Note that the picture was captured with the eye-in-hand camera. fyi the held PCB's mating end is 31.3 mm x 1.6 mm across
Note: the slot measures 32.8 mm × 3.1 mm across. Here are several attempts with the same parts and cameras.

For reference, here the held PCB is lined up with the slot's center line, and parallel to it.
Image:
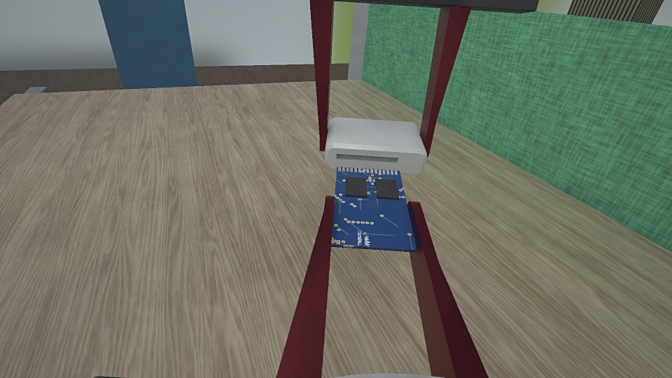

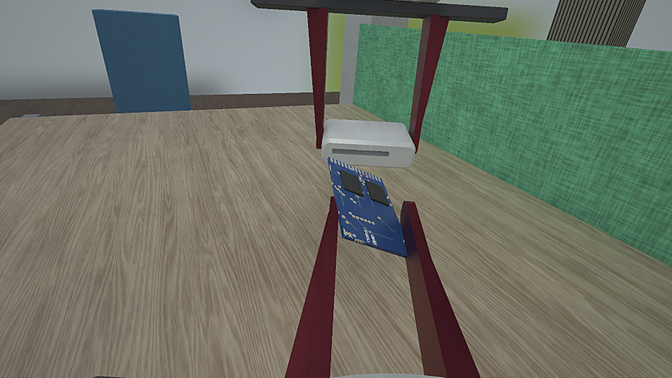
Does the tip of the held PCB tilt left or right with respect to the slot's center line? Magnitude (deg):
left, 7 deg
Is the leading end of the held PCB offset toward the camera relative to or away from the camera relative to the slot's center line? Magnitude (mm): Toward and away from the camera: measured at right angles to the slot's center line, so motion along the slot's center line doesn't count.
toward, 3.3 mm
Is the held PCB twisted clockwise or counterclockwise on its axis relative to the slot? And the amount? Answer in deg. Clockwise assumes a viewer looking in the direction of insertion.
clockwise, 26 deg
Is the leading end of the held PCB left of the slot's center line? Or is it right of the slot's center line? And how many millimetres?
left, 3.7 mm
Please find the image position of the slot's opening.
(360, 152)
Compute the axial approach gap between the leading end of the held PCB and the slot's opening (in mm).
25.4 mm

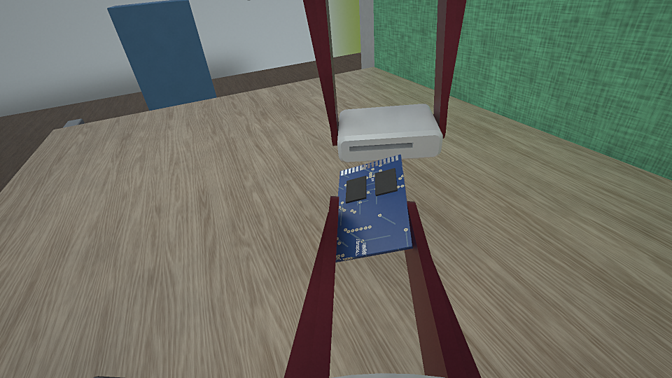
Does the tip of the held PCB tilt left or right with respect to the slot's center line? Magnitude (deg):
right, 3 deg
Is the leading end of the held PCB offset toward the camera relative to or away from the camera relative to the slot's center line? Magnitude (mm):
away, 1.4 mm
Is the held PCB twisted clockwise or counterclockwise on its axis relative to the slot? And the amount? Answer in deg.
counterclockwise, 17 deg
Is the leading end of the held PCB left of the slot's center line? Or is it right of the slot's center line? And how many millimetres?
left, 6.4 mm
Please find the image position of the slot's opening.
(380, 147)
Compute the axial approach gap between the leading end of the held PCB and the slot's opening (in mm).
12.1 mm
